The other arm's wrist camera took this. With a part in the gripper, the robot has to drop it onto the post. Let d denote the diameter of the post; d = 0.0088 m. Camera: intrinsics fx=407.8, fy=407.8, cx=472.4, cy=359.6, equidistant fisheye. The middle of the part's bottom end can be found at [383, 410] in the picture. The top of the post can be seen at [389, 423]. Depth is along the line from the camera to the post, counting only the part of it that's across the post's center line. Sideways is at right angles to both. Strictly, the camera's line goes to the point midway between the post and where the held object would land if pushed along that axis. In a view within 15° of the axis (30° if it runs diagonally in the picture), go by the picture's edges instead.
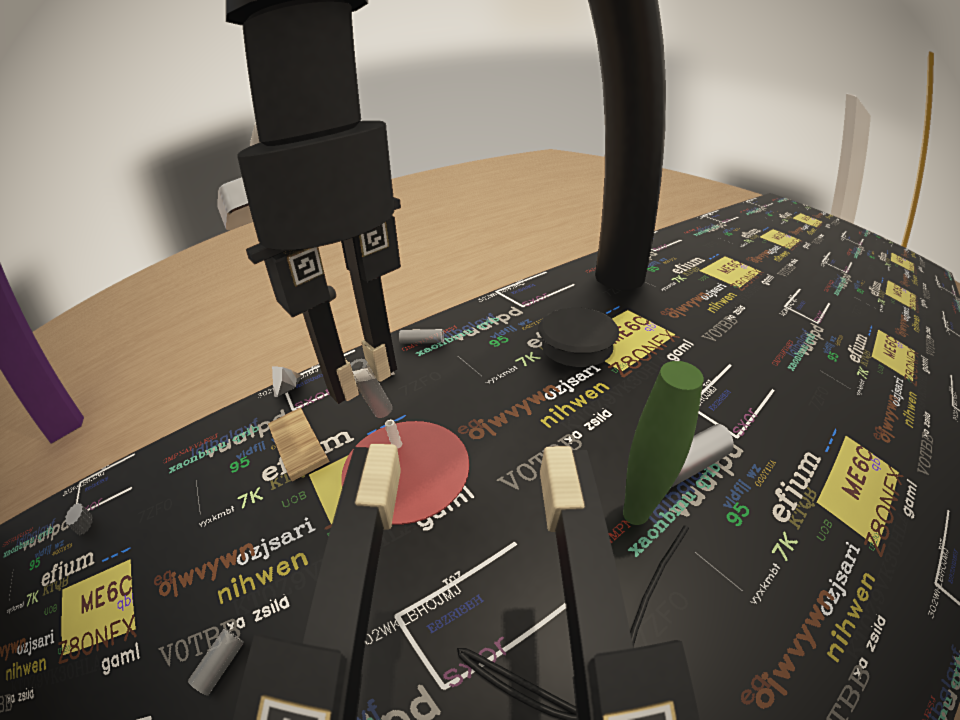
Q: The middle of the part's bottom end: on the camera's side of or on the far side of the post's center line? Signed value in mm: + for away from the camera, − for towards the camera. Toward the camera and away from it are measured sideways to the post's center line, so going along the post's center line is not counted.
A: +3
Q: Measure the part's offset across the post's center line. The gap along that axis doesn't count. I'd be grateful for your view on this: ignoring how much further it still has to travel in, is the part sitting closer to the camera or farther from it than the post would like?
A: farther
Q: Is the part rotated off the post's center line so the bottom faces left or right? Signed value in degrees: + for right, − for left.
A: +10
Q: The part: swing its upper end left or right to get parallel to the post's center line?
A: Right
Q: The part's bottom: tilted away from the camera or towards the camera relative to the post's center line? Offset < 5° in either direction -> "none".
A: none
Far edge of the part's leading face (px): [381, 403]
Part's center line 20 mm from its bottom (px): [372, 391]
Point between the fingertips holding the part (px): [364, 382]
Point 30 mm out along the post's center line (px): [379, 391]
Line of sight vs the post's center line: 47°
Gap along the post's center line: 11 mm
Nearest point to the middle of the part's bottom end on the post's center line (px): [386, 412]
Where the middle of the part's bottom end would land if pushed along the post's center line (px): [386, 420]
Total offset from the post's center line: 4 mm
